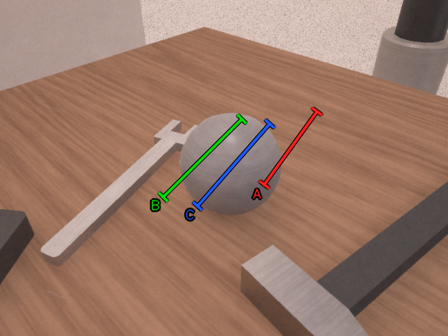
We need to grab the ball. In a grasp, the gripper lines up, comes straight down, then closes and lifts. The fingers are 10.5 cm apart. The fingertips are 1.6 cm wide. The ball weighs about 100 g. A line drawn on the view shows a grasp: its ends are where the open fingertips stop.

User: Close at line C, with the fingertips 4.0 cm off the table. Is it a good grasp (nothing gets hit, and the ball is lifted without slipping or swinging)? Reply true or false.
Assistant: true
